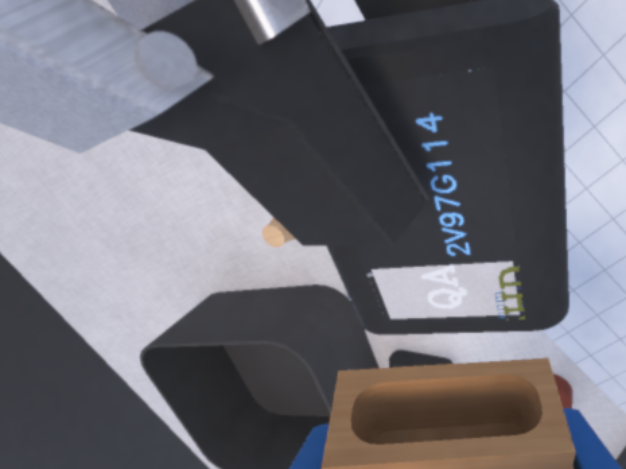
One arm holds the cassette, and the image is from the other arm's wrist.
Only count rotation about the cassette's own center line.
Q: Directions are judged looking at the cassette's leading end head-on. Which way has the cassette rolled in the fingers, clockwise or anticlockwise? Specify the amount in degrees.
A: 23.2° clockwise
